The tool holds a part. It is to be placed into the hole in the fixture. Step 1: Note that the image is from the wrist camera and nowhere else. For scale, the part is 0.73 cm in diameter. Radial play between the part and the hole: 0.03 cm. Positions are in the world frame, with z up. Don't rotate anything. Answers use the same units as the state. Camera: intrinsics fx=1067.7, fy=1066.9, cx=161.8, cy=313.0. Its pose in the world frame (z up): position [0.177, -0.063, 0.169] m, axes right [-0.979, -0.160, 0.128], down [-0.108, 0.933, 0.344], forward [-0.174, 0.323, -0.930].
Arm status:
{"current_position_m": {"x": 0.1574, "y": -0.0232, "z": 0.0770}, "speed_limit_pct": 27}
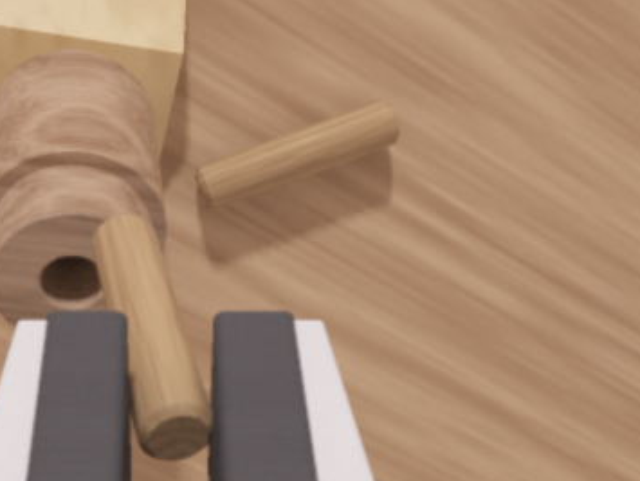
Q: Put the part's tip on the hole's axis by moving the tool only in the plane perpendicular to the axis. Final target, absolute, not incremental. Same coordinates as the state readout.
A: {"x": 0.1616, "y": -0.0127, "z": 0.0733}
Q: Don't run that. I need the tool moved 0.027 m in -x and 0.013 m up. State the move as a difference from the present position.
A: {"x": -0.0270, "y": 0.0000, "z": 0.0130}
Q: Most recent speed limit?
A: 27%
